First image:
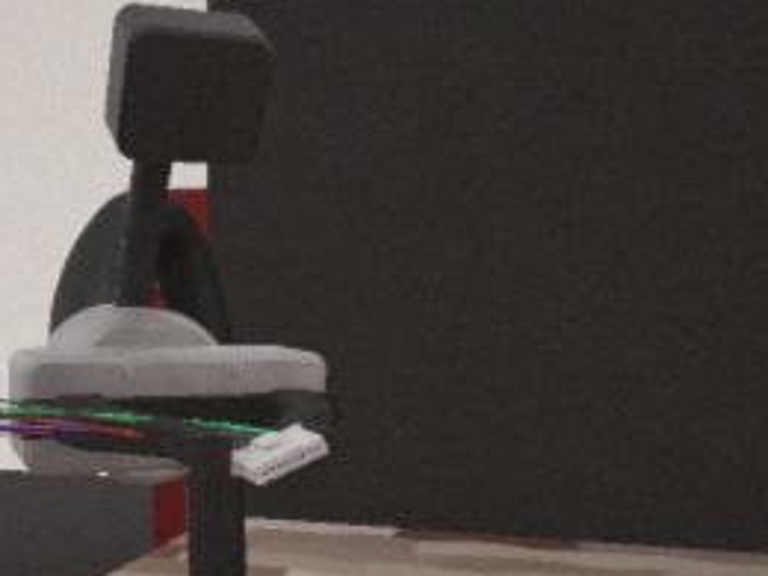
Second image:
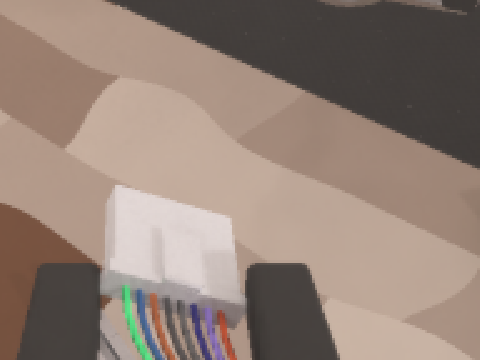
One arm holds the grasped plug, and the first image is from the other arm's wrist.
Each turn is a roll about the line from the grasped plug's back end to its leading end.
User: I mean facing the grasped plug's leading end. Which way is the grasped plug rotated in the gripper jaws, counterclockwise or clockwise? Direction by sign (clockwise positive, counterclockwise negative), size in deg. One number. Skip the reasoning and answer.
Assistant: -22
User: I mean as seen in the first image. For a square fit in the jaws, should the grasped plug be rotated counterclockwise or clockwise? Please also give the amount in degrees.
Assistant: Clockwise, 22 degrees
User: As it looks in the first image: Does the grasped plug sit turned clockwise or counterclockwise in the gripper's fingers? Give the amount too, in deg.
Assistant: Counterclockwise, 22 degrees
